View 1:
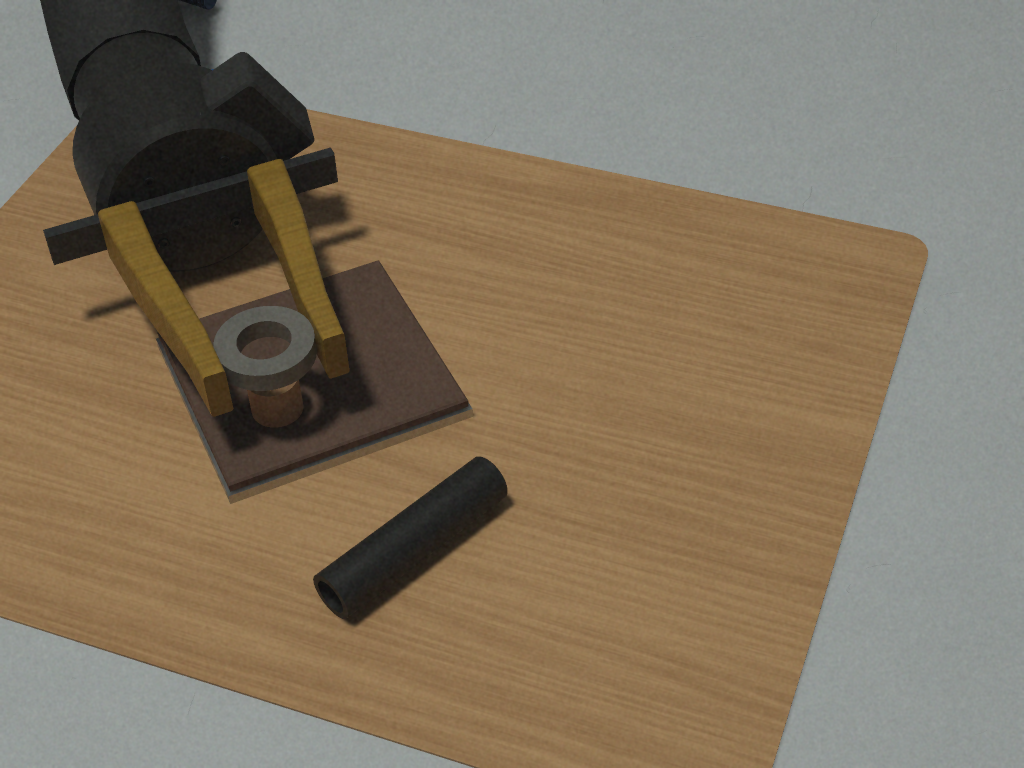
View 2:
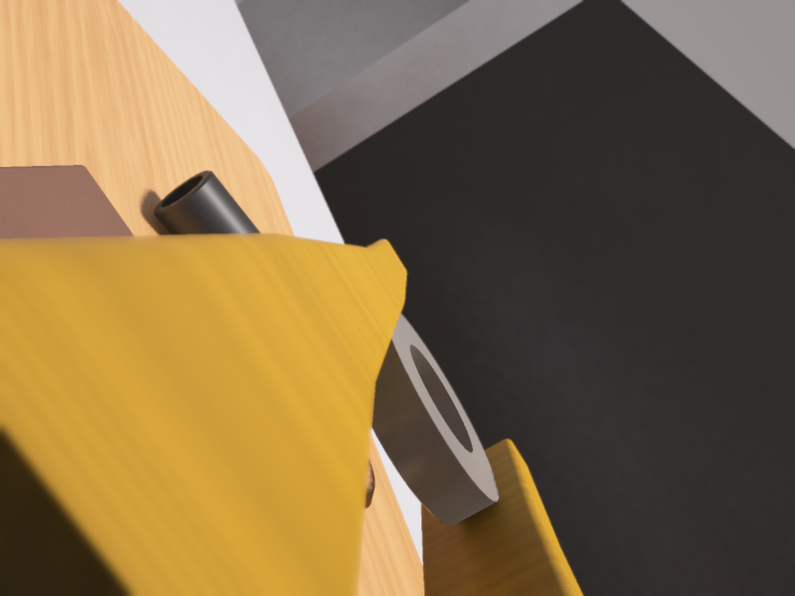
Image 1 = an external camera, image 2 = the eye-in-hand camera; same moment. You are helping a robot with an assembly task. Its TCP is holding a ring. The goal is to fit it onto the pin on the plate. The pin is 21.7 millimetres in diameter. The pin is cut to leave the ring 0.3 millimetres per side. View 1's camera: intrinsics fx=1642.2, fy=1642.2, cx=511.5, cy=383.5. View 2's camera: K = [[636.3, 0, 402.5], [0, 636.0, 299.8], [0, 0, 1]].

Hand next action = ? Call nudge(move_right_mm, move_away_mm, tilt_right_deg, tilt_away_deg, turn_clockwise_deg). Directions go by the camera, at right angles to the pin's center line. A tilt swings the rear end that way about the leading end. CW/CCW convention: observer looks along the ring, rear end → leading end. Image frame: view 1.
nudge(0.2, 0.2, 0, 0, 0)
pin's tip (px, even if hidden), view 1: (270, 374)
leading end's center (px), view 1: (267, 355)
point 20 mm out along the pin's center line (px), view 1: (264, 339)
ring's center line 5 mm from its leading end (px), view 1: (265, 346)
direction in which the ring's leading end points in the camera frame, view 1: [0.03, 0.70, 0.71]
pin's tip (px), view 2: (350, 448)
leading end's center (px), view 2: (399, 421)
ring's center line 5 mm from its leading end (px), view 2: (423, 407)
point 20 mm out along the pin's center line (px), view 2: (442, 395)
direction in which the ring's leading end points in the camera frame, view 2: [-0.85, 0.51, 0.12]
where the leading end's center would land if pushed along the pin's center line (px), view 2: (350, 449)
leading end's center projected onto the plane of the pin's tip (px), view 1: (270, 374)
